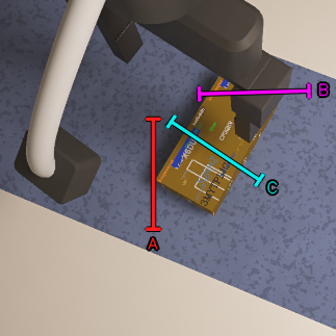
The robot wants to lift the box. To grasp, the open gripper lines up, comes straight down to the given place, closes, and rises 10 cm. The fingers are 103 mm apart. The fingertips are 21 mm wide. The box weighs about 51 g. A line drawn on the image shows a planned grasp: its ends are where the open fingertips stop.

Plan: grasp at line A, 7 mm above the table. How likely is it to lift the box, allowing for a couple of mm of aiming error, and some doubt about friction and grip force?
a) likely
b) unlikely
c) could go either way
b
